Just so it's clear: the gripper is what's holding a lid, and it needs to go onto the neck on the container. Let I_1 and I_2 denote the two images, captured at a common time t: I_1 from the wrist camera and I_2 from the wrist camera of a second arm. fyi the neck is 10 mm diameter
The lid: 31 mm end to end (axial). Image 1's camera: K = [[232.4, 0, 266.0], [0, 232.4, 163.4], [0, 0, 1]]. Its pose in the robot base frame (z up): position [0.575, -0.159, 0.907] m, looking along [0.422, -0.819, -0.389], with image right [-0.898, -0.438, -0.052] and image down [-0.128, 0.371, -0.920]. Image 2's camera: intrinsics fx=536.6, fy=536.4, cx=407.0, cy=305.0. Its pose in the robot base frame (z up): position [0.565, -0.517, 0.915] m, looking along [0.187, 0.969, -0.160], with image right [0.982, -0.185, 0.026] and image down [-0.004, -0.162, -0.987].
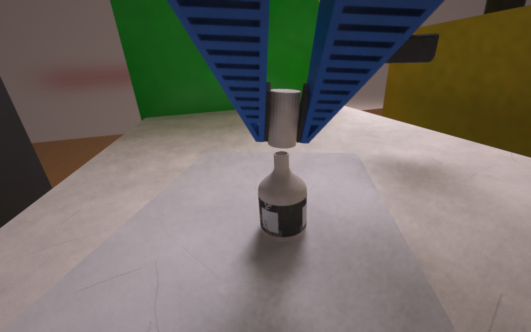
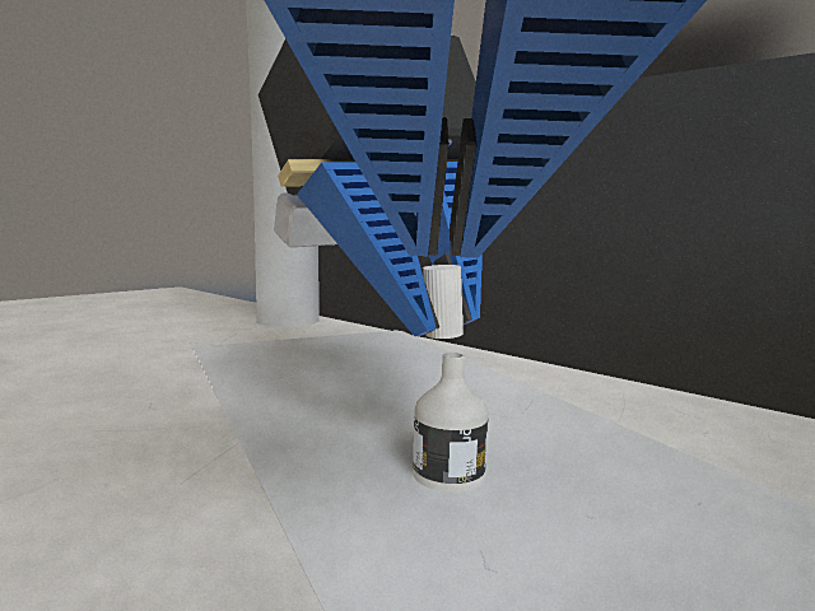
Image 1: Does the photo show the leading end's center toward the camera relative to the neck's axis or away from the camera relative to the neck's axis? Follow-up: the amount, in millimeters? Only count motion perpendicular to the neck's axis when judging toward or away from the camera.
Toward, 6.5 mm

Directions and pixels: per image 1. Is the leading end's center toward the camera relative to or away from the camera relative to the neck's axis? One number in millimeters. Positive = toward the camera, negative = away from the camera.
6.5

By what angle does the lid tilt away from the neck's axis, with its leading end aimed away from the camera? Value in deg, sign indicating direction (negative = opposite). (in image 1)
1
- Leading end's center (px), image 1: (281, 143)
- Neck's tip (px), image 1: (281, 153)
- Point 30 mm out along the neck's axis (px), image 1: (279, 106)
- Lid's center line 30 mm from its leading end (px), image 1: (285, 92)
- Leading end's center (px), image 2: (444, 333)
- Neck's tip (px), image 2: (453, 355)
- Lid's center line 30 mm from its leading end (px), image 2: (441, 269)
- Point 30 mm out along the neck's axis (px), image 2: (456, 289)
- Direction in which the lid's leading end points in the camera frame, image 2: [0.05, 0.98, 0.20]
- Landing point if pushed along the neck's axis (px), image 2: (443, 352)
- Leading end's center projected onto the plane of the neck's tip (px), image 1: (282, 156)

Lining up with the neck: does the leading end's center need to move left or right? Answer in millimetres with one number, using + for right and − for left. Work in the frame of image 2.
4.5

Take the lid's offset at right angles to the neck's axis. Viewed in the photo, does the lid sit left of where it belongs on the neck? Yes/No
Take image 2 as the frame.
Yes
